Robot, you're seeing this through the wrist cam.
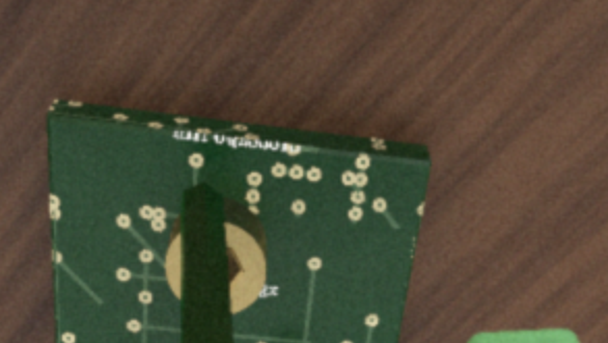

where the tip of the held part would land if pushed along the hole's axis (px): (202, 202)
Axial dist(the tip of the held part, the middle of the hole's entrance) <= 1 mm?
yes
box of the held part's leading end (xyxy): [181, 181, 222, 223]
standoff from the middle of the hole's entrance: 0.0 cm
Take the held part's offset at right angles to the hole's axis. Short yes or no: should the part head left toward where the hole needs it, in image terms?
No
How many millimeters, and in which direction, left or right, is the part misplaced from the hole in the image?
2 mm, left
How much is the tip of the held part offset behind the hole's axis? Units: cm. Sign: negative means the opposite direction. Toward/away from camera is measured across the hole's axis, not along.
-0.7
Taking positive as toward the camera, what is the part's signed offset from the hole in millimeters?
+7 mm
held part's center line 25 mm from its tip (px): (206, 328)
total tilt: 4.1 degrees
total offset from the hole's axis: 0.7 cm
